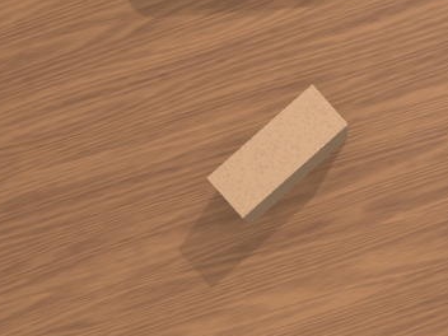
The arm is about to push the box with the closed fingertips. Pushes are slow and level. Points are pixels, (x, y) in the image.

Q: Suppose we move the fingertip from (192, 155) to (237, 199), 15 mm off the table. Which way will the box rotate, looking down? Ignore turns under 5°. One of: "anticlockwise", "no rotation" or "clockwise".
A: anticlockwise
